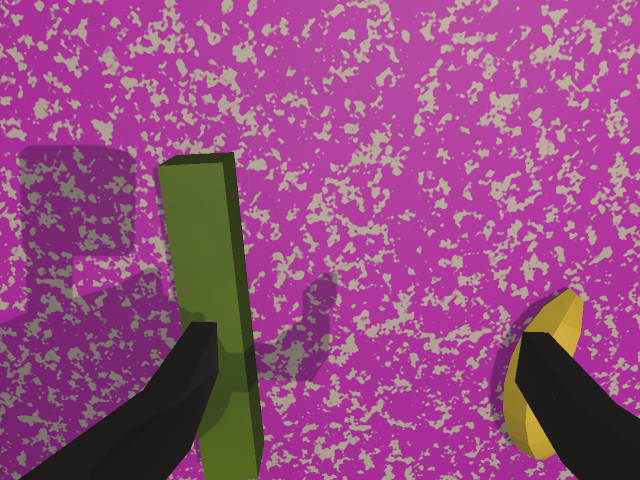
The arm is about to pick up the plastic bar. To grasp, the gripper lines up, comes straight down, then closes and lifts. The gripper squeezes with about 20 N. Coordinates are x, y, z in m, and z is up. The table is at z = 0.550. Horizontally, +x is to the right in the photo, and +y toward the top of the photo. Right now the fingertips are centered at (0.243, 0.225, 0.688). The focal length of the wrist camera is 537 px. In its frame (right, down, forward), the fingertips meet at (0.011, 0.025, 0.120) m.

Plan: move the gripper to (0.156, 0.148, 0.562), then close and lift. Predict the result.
A finger hits the plastic bar on the way in.
